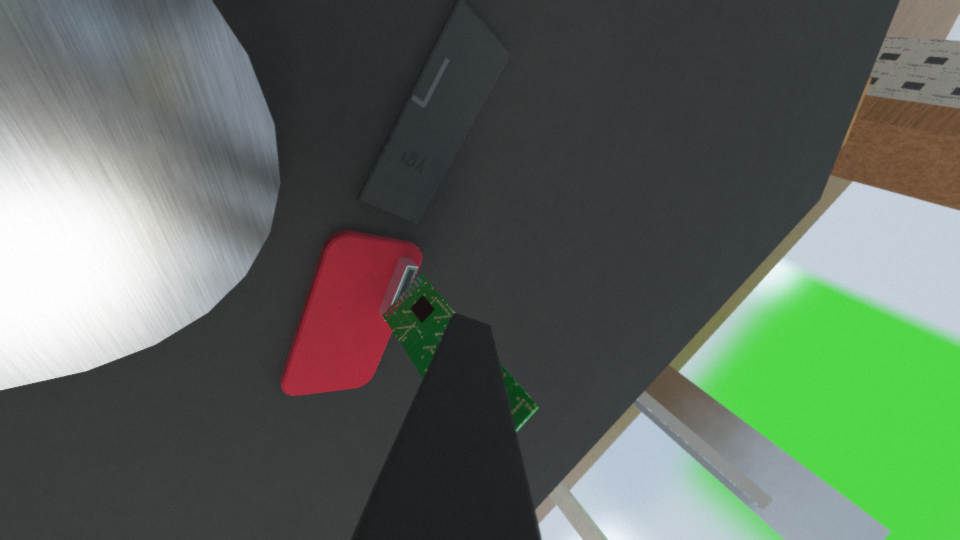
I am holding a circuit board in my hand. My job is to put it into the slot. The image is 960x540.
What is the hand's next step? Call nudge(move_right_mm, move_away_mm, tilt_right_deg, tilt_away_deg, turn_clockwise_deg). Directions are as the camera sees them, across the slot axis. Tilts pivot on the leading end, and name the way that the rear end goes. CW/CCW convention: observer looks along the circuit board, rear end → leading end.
nudge(-0.3, -0.2, 0, 0, -25)

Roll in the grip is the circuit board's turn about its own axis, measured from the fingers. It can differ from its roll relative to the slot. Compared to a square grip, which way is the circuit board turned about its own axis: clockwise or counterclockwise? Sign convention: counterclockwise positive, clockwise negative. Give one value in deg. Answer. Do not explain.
-29

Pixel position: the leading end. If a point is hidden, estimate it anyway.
(402, 294)

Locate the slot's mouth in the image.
(401, 294)

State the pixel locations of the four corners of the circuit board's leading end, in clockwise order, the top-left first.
(420, 273), (423, 275), (384, 316), (382, 314)

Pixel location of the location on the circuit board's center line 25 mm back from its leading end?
(432, 334)

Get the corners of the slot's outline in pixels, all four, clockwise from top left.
(409, 269), (414, 270), (394, 318), (389, 318)

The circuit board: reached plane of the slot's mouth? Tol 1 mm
yes

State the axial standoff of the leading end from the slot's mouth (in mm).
0 mm

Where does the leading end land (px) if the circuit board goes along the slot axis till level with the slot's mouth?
(402, 294)

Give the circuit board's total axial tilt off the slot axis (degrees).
0°
